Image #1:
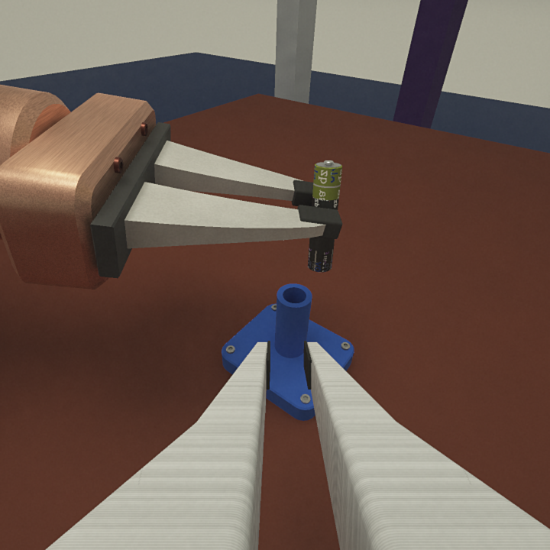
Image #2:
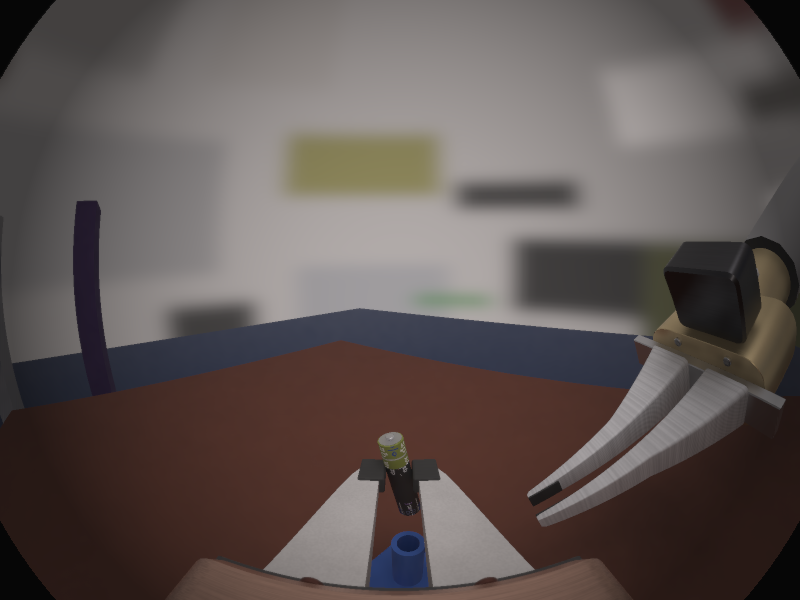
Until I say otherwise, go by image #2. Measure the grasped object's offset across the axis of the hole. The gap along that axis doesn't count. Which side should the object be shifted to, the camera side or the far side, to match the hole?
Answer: The camera side, 10 mm.
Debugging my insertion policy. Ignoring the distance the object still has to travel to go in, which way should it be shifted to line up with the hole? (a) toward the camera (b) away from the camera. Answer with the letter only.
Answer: a
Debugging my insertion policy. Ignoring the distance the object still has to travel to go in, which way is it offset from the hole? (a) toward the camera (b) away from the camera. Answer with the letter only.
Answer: b
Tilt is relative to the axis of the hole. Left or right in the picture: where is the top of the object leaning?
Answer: Left
